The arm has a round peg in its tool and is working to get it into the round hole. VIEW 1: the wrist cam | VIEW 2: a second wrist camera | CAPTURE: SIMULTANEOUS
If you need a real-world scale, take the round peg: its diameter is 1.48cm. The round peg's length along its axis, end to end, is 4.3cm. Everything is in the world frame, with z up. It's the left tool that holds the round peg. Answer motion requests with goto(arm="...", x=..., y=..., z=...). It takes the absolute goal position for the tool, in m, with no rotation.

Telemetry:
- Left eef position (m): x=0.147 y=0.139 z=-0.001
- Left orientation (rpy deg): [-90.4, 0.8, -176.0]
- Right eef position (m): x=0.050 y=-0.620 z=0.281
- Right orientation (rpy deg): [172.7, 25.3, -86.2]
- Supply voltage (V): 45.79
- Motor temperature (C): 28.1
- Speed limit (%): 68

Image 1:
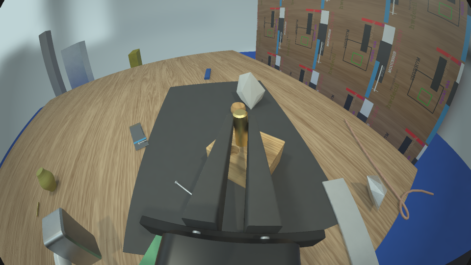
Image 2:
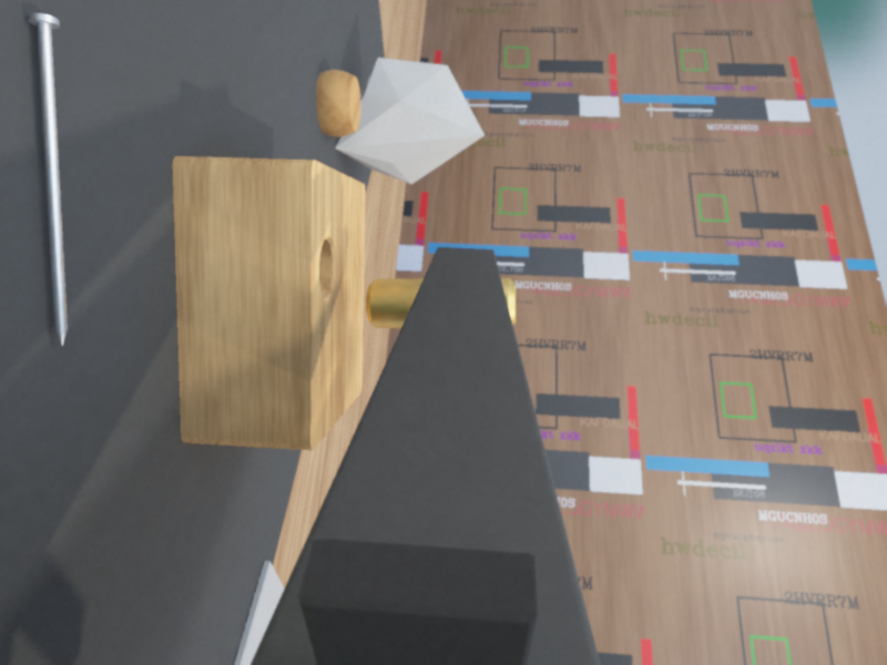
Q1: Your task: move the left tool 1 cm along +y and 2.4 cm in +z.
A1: goto(arm="left", x=0.147, y=0.149, z=0.023)
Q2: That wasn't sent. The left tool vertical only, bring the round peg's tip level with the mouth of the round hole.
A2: goto(arm="left", x=0.147, y=0.139, z=-0.013)
